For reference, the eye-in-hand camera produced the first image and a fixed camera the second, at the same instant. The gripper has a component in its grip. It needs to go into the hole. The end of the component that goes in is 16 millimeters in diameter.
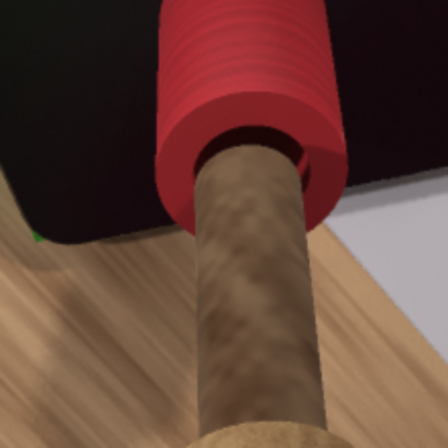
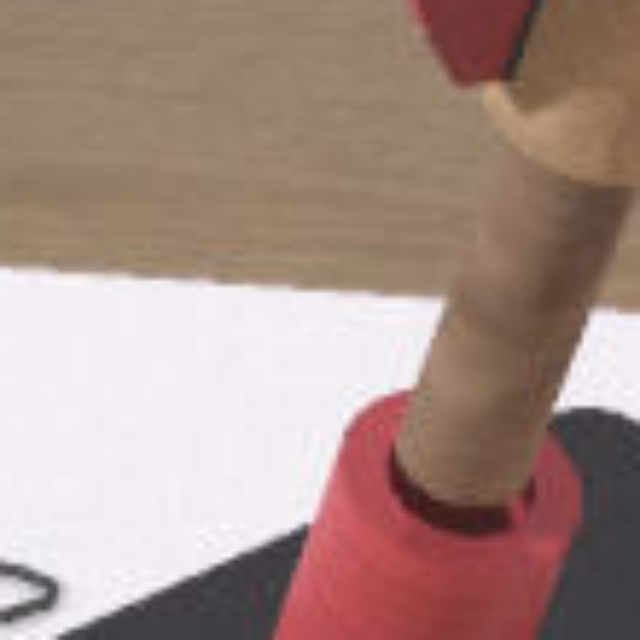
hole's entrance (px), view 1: (251, 175)
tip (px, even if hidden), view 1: (247, 184)
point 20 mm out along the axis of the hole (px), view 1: (256, 261)
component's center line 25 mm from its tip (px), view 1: (254, 296)
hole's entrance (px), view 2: (460, 479)
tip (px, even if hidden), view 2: (459, 463)
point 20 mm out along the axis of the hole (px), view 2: (503, 363)
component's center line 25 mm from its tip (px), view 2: (514, 317)
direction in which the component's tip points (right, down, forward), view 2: [-0.31, 0.61, 0.72]
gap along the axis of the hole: 2.6 mm
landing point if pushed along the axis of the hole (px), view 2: (454, 478)
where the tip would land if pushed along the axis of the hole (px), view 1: (246, 173)
